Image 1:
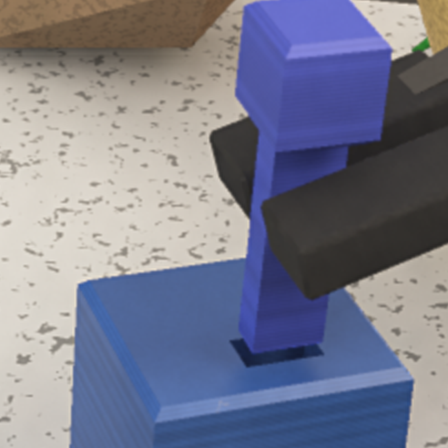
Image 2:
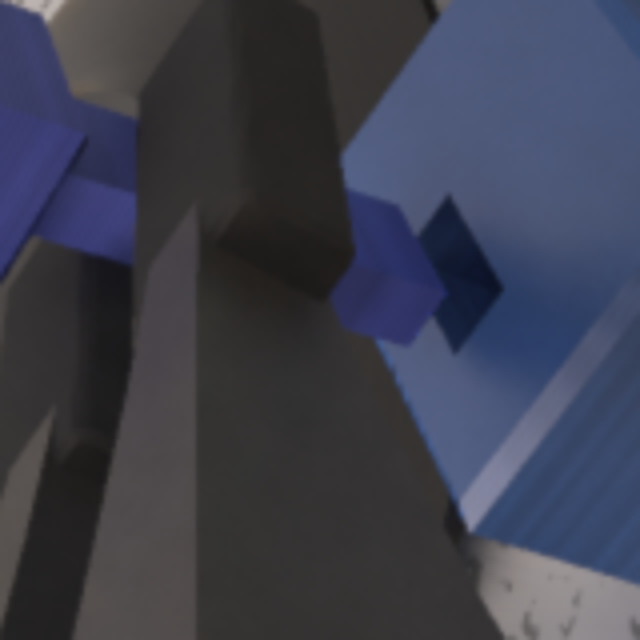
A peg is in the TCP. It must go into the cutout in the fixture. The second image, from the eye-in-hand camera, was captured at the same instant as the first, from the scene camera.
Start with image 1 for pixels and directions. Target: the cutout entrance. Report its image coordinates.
(276, 347)

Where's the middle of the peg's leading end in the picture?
(280, 338)

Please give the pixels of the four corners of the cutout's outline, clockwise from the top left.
(228, 340), (306, 328), (325, 355), (246, 367)

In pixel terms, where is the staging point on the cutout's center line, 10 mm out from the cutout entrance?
(283, 272)

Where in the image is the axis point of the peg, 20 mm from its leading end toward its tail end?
(298, 187)

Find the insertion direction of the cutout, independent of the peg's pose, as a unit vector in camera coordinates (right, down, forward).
[-0.07, 0.91, 0.41]

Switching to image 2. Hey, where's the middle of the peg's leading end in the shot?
(407, 276)

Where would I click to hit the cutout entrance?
(451, 272)

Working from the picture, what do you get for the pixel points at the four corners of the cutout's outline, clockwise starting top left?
(448, 192), (504, 289), (454, 356), (402, 256)

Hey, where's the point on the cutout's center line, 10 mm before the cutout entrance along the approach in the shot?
(328, 226)

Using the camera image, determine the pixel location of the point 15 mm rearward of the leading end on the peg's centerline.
(212, 214)

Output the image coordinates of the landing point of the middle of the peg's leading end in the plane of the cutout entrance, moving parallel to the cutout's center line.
(435, 286)

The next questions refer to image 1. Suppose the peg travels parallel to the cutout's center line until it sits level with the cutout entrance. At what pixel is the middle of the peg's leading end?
(278, 355)

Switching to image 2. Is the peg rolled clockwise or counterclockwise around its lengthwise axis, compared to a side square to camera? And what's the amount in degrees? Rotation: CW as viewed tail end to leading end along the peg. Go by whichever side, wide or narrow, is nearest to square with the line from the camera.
30° clockwise

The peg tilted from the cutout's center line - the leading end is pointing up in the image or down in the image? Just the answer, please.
Up

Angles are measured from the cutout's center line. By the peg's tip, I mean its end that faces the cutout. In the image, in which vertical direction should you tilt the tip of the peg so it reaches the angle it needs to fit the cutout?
Down

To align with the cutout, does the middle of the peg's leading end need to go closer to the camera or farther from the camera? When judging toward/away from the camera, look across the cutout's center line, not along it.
Closer

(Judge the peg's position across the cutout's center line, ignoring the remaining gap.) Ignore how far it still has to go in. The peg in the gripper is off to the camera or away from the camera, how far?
Away from the camera, 1 mm.
